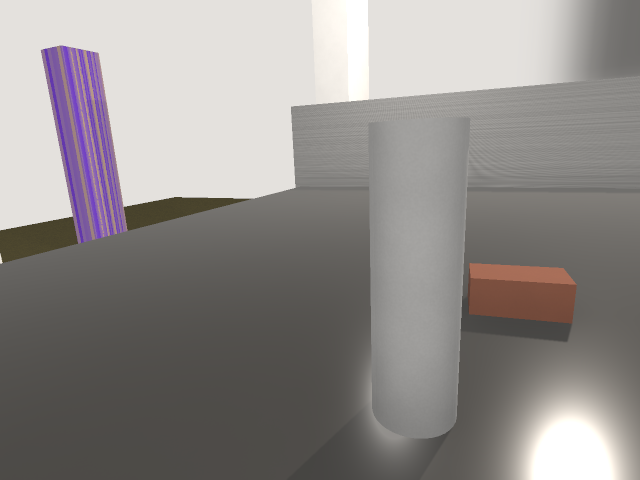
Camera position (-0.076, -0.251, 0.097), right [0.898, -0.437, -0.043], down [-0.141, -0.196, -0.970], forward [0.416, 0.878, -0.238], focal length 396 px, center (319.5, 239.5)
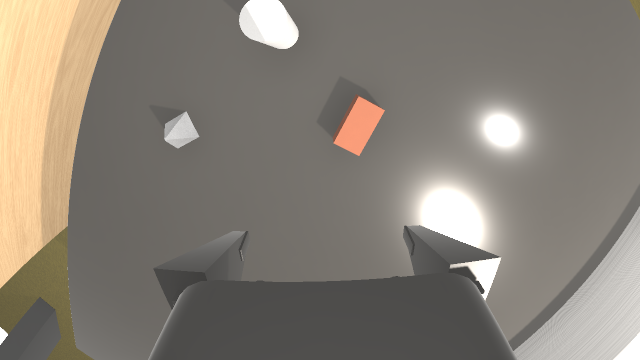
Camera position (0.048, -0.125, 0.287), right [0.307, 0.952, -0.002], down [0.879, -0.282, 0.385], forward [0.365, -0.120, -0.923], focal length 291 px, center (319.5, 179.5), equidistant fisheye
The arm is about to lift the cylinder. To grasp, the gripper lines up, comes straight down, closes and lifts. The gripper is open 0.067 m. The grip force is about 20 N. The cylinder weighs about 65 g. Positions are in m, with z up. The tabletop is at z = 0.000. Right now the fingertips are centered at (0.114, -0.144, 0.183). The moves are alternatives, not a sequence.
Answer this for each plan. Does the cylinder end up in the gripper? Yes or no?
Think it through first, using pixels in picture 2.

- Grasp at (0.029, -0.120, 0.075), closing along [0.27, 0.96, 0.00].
Open fingertips: (271, 41) and (365, 37)
Their height above the table: 0.075 m
Way in: a finger hits the cylinder at (264, 34).
Answer: No

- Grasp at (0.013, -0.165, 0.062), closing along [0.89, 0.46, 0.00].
Open fingertips: (226, 13) and (287, 68)
Their height above the table: 0.062 m
Way in: clear.
The fingers overlap it by 0.040 m from their tips.
Width at the pads: 0.027 m
Once gripped, the pads press on it head-on.
Weight: about 65 g
Center of mass: (274, 27), 0.015 m horizontally from the middle of where it's gripped
The pads can hold that.
Answer: Yes

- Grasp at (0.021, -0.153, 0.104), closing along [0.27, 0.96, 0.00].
Open fingertips: (213, 46) and (319, 36)
Their height above the table: 0.104 m
Way in: clear.
Between the pads: nothing. They close 0.002 m short of it.
Answer: No
